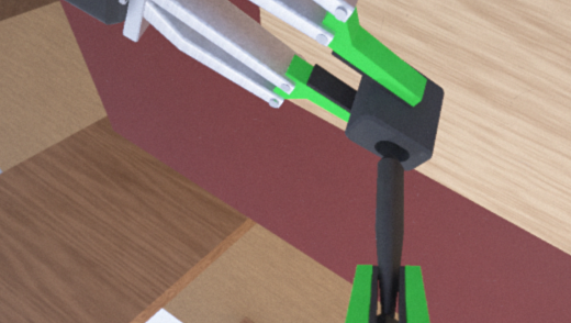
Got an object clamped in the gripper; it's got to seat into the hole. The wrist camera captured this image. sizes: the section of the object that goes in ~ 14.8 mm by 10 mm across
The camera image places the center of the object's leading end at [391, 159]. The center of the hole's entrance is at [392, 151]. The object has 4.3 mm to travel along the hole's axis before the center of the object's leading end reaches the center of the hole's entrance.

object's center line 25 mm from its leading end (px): [390, 208]
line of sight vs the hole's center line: 55°
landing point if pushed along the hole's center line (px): [392, 152]
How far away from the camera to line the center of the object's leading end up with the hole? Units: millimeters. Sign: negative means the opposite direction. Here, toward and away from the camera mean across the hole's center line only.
0
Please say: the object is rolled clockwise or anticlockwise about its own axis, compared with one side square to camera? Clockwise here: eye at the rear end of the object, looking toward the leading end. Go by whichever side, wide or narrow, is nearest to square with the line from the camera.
anticlockwise
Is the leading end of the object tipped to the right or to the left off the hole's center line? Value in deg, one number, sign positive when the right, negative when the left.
-10
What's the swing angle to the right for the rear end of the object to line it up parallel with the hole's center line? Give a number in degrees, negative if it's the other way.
-10
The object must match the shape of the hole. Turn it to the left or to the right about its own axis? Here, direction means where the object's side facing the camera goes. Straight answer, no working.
left
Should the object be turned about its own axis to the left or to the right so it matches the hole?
left
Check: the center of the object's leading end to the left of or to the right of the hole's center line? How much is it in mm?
0 mm
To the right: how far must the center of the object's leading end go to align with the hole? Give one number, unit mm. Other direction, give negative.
0
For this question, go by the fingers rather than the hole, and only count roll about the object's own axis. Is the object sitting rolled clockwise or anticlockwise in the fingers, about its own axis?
anticlockwise
